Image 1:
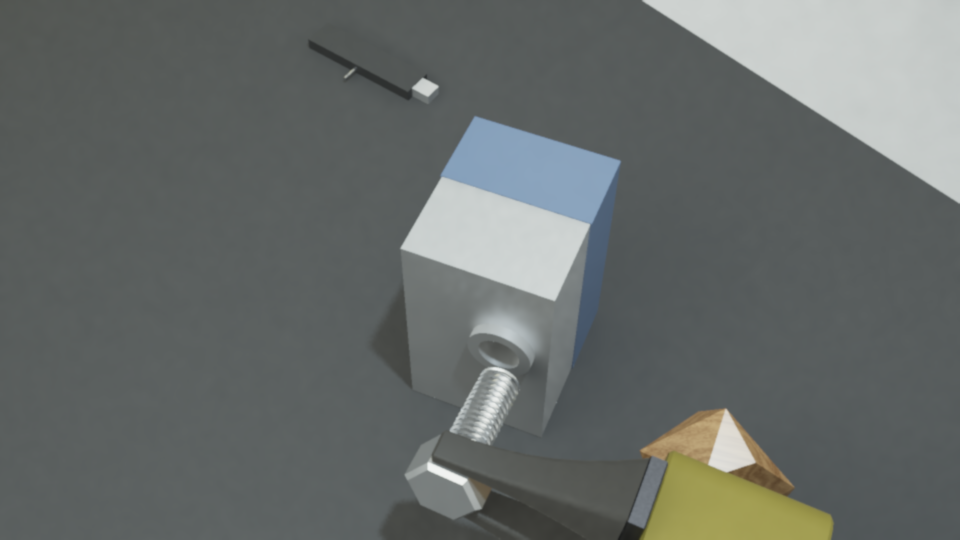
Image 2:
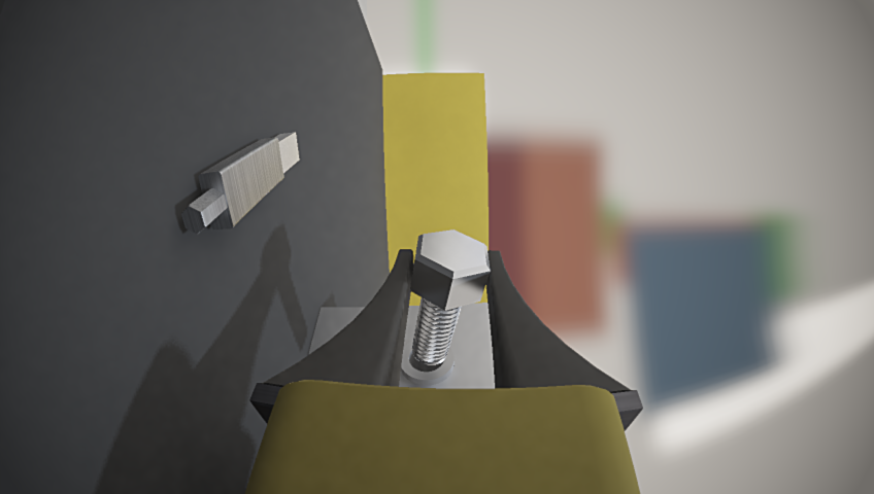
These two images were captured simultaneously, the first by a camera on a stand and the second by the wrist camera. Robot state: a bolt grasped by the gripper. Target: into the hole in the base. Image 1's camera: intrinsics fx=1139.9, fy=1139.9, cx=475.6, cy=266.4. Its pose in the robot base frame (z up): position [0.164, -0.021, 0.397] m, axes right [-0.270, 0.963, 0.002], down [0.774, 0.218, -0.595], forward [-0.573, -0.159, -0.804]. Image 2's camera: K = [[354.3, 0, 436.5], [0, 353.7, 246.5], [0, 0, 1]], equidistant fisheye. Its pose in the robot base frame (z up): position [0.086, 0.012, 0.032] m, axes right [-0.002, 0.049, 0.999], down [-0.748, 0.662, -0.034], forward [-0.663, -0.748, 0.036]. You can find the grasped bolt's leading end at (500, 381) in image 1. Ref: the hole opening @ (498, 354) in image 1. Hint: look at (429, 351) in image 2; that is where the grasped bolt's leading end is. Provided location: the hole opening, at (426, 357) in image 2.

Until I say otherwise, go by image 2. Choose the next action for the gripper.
Swing the bolt's tail end 10° left, pivoting on its leading end. Move the bolt 1.4 mm left and 5.4 mm away from the camera. Then guide it straight in.

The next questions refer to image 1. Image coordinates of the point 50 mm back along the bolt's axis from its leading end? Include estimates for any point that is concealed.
(447, 483)

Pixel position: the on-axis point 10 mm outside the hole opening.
(488, 375)

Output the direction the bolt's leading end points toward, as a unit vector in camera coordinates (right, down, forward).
[0.38, -0.63, 0.68]

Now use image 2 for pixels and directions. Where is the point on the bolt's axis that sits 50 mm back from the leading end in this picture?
(451, 261)

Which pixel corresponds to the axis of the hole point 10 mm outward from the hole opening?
(425, 344)

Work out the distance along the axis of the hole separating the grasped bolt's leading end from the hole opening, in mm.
11.3 mm

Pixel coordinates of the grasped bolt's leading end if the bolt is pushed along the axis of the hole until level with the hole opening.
(430, 366)

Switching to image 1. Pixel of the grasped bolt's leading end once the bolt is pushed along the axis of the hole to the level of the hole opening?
(512, 357)
